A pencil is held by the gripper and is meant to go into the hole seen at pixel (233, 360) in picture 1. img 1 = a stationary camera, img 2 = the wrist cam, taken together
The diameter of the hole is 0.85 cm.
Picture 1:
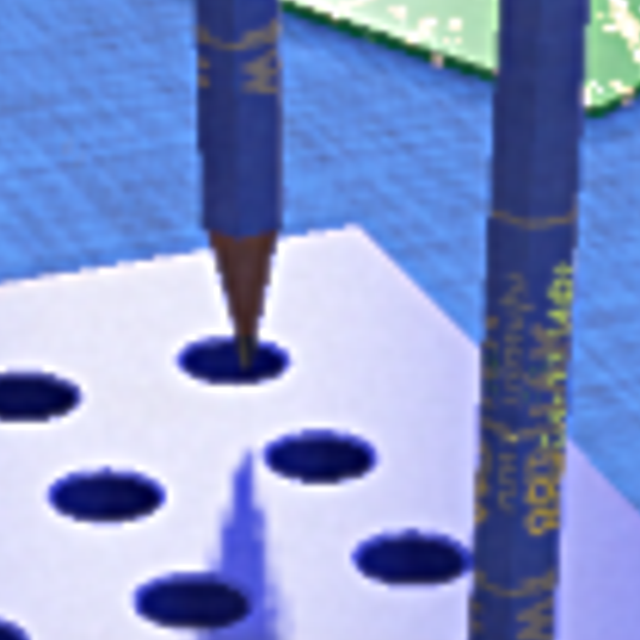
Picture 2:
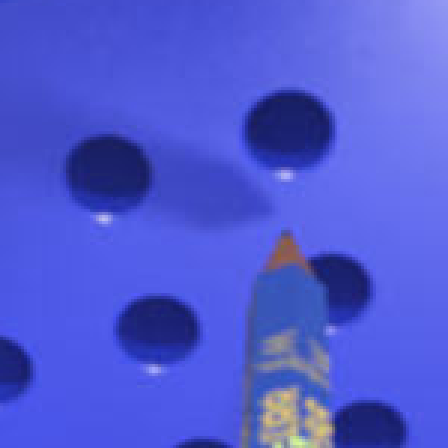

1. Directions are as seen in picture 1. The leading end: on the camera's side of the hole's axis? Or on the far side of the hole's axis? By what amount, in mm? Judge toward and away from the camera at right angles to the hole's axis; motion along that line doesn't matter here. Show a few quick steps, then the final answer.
Picture 1: leading end at x=247, y=367, hole at x=233, y=360
Picture 2: leading end at x=286, y=232, hole at x=288, y=134
Let g be the gap along the axis, d the offset away from picture 1's camera, and s the offset to the right in picture 1
s ≈ 1.1 mm
In picture 1 it looks -0.5 mm out along the axis: 0.89 g + 0.45 d = -0.5
In picture 2 it looks 9.4 mm out along the axis: 0.4 g - 0.88 d + 0.27 s = 9.4
Solving: g = 3.8 mm, d = -8.6 mm
Answer: 8.6 mm to the camera's side

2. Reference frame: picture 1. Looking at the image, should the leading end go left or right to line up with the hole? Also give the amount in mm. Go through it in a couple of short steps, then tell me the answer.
Leading end at x=247, y=367, hole at x=233, y=360
Gap along the axis ≈ 3.7 mm
Pushed straight in, it lands at x=245, y=409
Its miss has a component of 13.9 px right
Scale that way ≈ 12.32 px/mm
Offset = 13.9 / 12.32 = 1.1 mm
Answer: 1.1 mm left
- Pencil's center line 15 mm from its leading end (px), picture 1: x=242, y=199
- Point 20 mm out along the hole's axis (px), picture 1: x=241, y=138
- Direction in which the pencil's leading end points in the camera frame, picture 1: [-0.03, 0.93, 0.37]
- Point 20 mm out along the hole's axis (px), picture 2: x=300, y=224
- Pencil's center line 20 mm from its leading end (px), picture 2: x=285, y=334
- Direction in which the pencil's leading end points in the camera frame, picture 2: [0.05, -0.49, 0.87]
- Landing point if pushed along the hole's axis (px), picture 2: x=284, y=215
